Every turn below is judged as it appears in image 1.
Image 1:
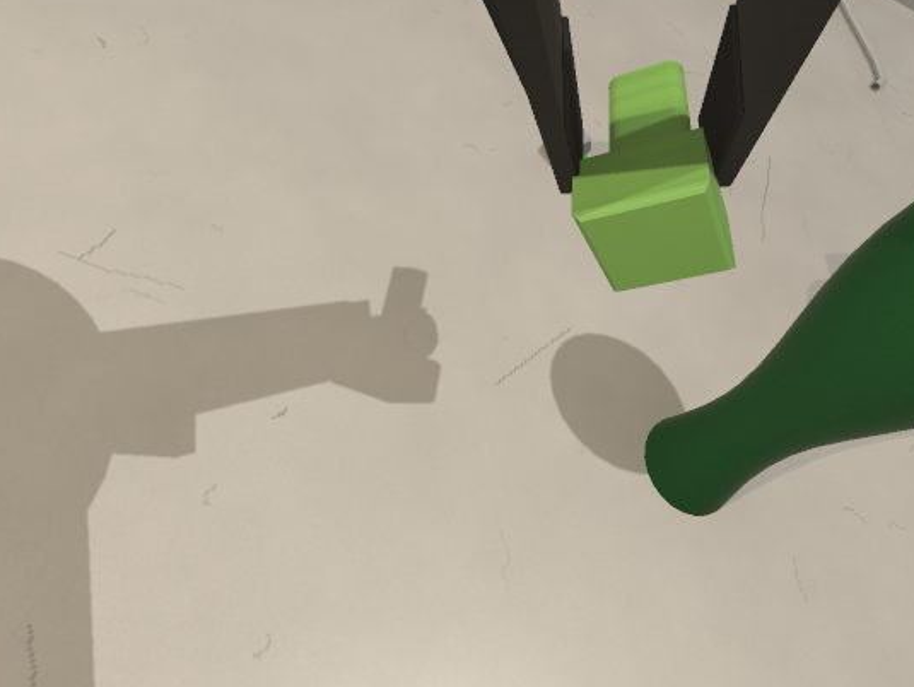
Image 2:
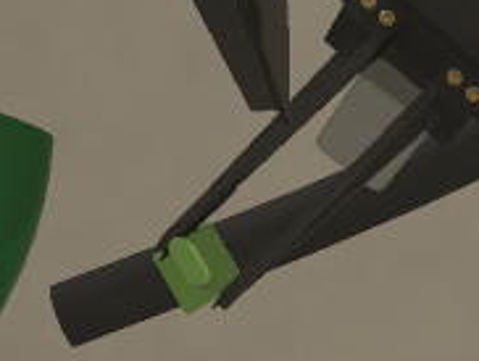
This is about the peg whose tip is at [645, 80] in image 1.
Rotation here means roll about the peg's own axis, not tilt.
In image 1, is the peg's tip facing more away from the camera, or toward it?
away
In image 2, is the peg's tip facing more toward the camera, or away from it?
toward
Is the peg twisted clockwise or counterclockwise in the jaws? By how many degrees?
counterclockwise, 17°
